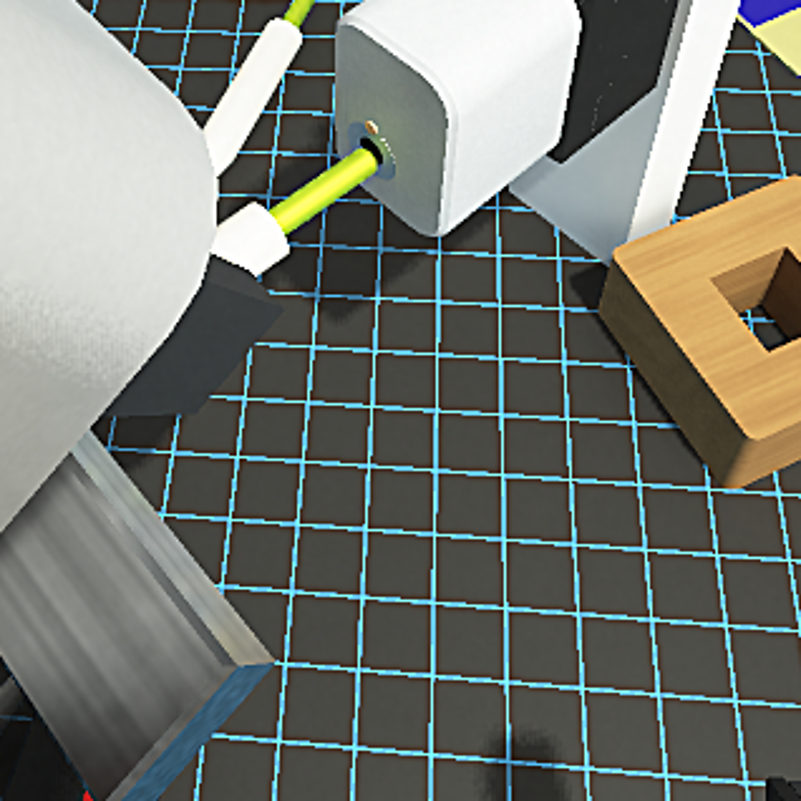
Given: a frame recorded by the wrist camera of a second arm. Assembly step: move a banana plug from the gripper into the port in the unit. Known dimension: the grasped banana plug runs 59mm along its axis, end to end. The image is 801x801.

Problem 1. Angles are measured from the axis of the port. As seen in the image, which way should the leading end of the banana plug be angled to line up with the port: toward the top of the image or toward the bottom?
top

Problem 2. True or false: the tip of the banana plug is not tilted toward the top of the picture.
True

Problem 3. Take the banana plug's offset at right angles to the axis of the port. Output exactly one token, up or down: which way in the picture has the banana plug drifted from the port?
down

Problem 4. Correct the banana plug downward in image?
No

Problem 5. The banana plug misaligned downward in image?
Yes
